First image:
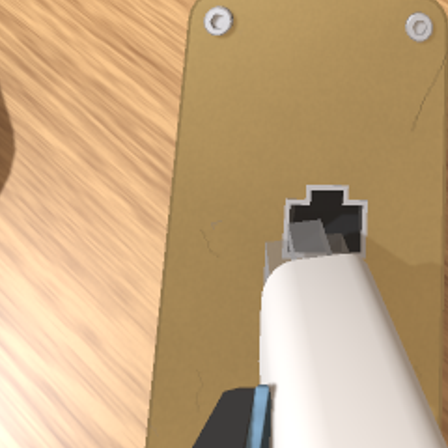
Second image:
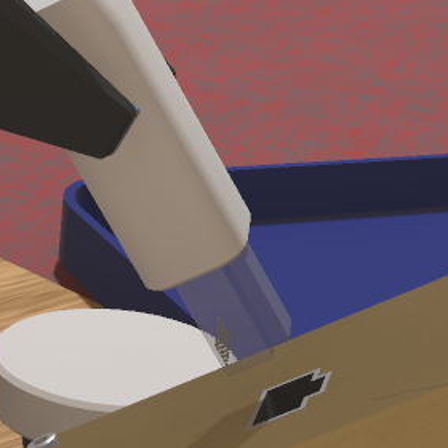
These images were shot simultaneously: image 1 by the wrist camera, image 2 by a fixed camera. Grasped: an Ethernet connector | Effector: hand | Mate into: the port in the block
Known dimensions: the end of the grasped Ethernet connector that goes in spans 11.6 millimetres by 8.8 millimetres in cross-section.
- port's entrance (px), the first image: [325, 228]
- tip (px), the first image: [303, 261]
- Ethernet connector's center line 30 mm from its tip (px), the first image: [336, 402]
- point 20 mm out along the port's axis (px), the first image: [320, 300]
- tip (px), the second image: [253, 345]
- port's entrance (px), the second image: [283, 399]
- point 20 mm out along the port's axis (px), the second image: [214, 265]
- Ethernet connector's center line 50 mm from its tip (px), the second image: [68, 23]
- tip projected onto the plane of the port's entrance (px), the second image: [278, 393]
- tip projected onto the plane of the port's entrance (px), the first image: [306, 237]

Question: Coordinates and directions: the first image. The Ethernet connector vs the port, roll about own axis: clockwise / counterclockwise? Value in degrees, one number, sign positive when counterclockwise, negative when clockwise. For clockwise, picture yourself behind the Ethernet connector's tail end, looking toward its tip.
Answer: 2

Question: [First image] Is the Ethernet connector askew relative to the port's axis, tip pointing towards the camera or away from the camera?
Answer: away

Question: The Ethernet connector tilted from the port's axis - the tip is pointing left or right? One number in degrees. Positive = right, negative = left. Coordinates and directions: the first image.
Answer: -11

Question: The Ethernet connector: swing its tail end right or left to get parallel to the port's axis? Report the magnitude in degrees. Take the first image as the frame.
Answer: left, 11°

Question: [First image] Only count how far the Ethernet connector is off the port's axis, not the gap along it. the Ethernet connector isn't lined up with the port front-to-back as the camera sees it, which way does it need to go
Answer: forward, toward the camera

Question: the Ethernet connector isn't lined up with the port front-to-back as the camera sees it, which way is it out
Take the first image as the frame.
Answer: back, away from the camera

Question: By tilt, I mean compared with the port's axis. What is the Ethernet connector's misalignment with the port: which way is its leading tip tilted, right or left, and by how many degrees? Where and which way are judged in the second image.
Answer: Right, 2 degrees

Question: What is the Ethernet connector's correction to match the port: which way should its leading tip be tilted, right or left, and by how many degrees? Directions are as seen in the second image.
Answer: Left, 2 degrees
